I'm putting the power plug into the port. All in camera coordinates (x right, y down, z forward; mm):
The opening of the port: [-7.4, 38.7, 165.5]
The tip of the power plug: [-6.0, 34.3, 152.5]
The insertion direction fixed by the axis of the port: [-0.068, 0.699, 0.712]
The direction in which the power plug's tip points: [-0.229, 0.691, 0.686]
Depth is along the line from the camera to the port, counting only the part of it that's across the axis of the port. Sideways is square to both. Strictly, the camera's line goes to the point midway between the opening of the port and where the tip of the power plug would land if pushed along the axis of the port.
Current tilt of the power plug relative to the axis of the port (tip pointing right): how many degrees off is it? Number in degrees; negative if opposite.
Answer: -9
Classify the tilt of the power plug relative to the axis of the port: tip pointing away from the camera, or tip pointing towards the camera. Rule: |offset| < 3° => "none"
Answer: none
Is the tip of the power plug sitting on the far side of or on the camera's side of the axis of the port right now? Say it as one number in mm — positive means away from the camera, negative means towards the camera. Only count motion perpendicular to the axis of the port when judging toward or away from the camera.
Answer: -5.9
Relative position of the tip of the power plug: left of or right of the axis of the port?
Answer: Right
